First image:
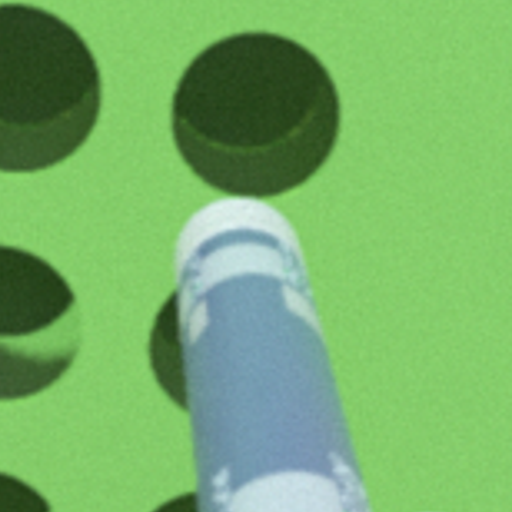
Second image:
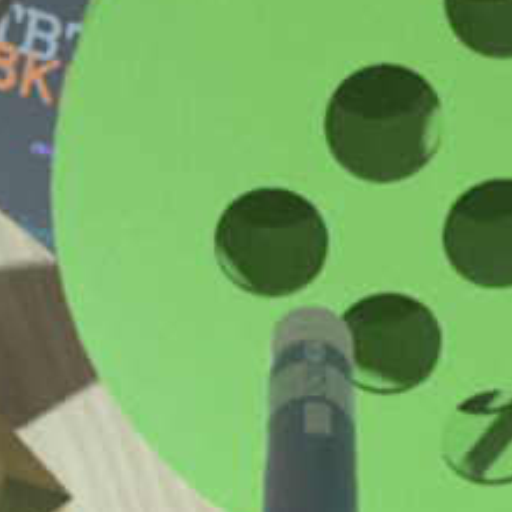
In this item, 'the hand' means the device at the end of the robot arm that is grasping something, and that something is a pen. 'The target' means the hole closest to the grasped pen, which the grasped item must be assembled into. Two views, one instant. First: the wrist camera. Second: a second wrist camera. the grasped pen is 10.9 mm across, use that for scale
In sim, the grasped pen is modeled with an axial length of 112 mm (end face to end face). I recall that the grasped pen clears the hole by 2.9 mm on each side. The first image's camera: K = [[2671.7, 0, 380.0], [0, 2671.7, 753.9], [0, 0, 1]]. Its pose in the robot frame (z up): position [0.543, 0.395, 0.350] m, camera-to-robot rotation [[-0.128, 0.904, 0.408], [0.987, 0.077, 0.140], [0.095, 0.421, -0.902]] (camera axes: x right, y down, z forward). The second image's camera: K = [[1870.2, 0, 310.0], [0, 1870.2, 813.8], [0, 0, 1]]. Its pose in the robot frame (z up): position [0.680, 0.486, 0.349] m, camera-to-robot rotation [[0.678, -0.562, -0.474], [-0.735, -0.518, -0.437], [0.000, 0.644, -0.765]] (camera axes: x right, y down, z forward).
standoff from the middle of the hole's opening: 35 mm
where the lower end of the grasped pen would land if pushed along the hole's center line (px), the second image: [310, 231]
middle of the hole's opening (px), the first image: [256, 118]
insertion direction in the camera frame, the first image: [-0.09, -0.42, 0.90]
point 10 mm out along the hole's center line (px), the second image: [270, 272]
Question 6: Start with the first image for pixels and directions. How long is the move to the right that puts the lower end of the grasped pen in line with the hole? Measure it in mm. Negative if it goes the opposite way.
4
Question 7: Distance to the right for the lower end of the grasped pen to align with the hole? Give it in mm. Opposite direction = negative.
4
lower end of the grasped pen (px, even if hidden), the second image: [310, 341]
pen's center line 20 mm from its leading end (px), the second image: [310, 416]
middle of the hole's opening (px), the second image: [271, 243]
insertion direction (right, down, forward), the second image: [0.00, -0.64, 0.76]
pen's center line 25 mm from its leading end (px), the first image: [252, 340]
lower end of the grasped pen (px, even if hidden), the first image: [237, 258]
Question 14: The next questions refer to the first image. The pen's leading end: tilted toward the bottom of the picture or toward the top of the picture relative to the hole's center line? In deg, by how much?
0 deg
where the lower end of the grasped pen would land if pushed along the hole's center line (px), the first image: [220, 167]
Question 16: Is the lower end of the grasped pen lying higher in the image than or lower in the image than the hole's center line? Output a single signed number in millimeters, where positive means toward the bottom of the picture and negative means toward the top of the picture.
5
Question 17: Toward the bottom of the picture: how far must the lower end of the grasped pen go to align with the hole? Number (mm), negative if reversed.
-5
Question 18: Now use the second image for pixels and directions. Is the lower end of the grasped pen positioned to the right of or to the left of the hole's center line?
right
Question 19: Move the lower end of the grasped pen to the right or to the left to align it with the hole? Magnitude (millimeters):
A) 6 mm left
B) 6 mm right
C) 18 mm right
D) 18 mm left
A
